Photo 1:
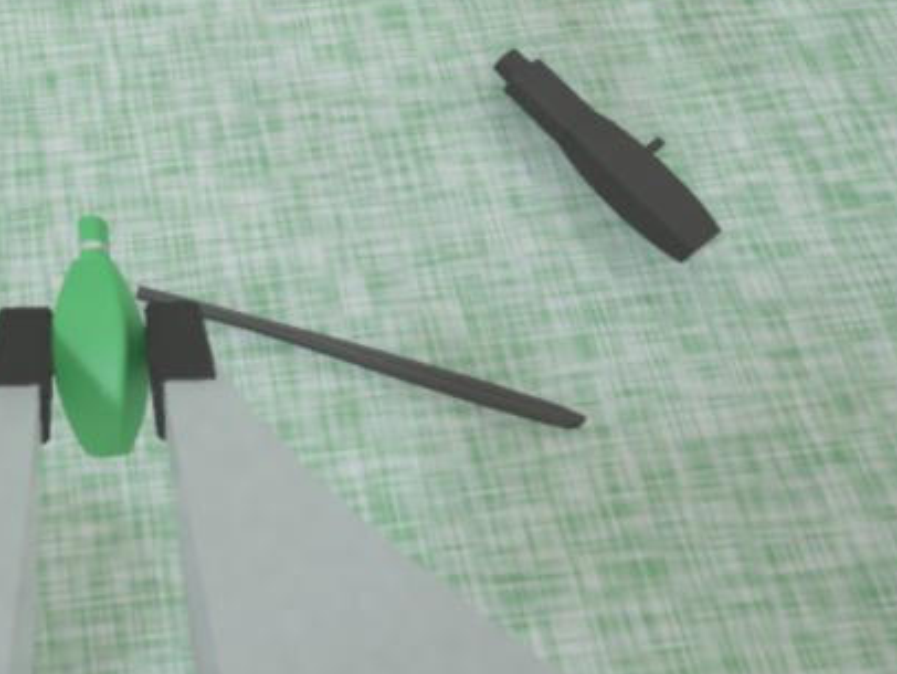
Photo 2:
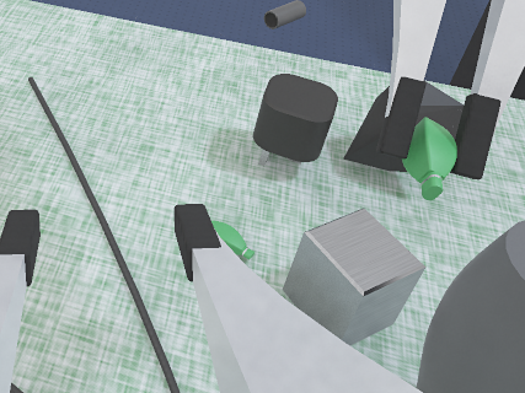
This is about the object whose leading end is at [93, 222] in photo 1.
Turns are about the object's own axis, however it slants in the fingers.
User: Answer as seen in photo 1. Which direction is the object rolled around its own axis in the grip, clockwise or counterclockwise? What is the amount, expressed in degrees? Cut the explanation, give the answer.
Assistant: counterclockwise, 18°
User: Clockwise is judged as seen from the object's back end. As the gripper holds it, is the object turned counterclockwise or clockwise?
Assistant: counterclockwise
